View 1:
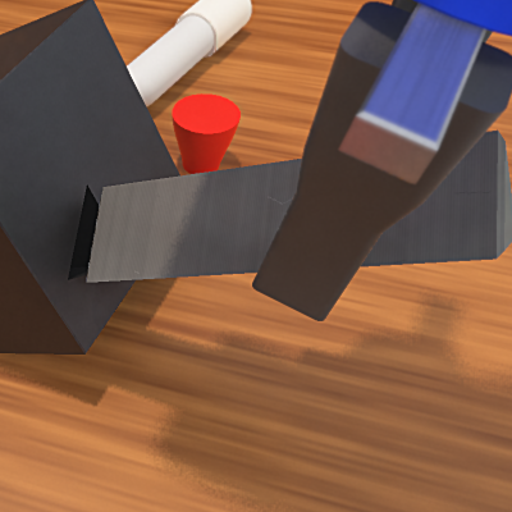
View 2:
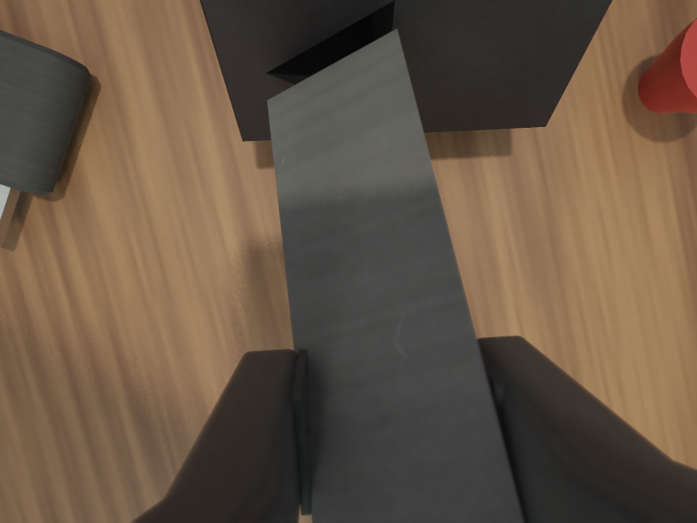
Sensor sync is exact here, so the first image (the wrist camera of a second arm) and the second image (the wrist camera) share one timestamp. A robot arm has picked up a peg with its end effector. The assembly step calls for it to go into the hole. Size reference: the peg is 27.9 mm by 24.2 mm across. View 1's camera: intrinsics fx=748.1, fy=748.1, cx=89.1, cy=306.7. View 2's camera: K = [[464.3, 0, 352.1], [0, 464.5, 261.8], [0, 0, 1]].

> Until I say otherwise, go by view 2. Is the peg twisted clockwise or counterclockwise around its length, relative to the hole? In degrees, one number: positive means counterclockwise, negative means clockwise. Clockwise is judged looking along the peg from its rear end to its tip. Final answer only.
-1
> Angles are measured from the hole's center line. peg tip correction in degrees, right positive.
5
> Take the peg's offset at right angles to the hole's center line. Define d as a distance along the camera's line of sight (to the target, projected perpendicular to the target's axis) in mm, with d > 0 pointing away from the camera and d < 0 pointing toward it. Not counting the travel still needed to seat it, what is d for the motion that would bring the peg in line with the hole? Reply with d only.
-1
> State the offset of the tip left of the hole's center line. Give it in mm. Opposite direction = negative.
0
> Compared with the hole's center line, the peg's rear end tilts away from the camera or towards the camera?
Away
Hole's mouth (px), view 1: (96, 242)
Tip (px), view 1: (107, 245)
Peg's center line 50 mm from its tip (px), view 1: (280, 230)
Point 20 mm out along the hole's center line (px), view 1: (153, 235)
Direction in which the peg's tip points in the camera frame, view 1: [-0.82, 0.03, 0.58]
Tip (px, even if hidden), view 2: (348, 87)
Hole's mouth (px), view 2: (348, 69)
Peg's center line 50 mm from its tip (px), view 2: (395, 332)
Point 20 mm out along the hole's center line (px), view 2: (354, 148)
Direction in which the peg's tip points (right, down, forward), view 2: [-0.15, -0.92, 0.37]
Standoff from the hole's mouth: 3 mm
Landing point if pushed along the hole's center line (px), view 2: (347, 75)
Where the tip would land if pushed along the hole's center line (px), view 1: (98, 246)
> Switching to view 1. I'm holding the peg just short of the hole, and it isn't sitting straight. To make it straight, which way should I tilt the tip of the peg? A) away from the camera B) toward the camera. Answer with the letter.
A
